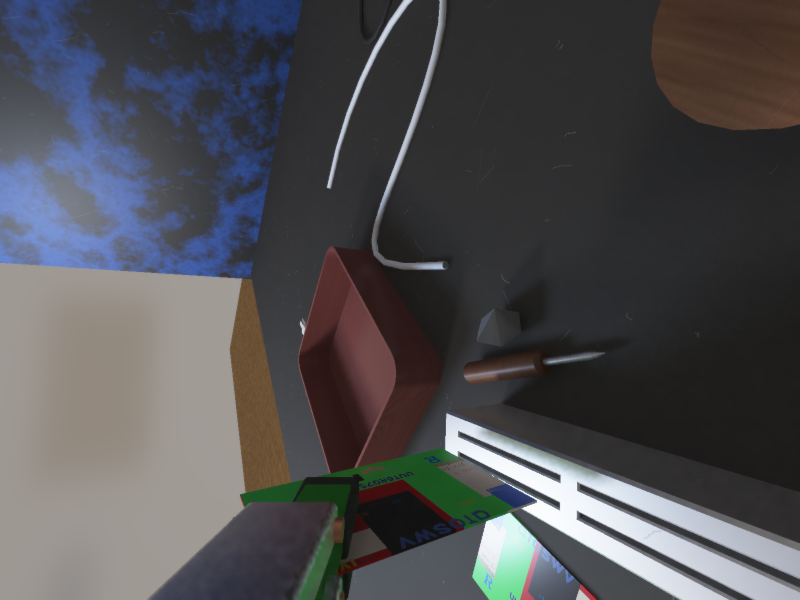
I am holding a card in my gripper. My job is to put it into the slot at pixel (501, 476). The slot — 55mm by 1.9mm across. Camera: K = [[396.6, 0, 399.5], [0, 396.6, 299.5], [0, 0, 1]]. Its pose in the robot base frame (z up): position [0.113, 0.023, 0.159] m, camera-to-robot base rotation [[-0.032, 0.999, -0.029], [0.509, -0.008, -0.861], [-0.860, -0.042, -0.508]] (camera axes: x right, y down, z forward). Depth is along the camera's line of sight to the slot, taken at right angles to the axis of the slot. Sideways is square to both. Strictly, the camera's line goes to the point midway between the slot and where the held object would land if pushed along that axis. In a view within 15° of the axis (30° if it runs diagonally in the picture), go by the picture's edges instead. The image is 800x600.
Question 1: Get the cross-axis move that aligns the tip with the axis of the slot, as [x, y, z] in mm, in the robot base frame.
[4.0, -0.4, 0.0]
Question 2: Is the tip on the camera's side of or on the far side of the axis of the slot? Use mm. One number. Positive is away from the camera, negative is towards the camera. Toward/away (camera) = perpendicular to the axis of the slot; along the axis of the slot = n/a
-2
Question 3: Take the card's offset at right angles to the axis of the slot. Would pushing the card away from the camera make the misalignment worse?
No
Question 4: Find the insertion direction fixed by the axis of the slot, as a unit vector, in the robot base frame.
[0.00, 0.00, -1.00]
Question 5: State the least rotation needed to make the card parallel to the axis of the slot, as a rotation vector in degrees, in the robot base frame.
[-1, -2, 0]
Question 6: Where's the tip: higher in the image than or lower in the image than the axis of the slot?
higher
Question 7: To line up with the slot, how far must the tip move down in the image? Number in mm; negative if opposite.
+3
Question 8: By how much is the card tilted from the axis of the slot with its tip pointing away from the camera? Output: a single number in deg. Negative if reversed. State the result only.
-2
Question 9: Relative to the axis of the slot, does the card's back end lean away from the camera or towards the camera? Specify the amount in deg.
2° away
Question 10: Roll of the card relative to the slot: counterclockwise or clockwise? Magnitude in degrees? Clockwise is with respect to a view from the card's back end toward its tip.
0°
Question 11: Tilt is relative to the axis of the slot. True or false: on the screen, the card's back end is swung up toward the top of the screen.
False
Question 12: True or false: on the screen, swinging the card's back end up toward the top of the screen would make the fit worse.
False
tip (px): (483, 471)
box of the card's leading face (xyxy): [444, 448, 534, 500]
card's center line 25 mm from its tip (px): (430, 486)
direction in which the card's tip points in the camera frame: [0.87, 0.00, 0.50]
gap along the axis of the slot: 10 mm
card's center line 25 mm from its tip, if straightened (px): (430, 483)
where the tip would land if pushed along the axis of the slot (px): (502, 466)
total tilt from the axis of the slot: 2°
